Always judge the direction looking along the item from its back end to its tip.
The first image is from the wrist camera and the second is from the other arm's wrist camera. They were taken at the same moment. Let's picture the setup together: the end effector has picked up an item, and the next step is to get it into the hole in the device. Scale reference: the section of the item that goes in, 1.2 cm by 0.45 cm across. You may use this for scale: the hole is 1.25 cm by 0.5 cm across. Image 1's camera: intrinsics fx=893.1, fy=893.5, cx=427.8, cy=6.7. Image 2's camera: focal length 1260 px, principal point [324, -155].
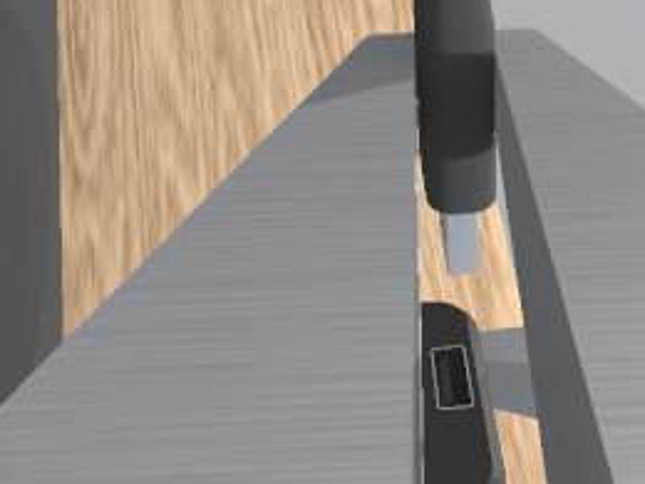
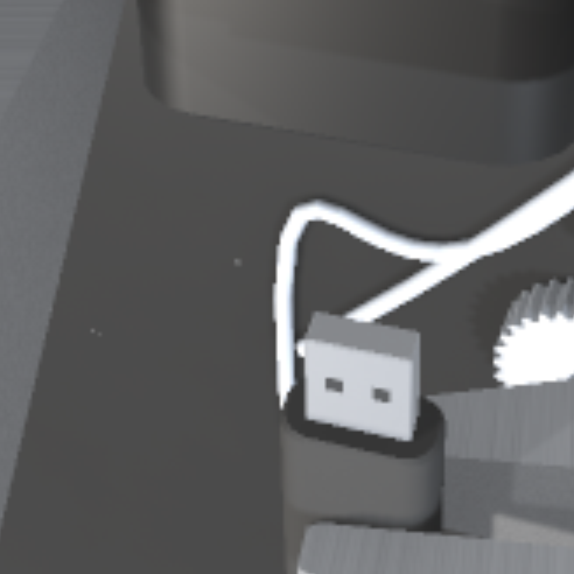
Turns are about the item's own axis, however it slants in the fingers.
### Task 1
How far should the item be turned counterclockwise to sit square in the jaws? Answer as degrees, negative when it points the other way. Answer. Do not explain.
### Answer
-4
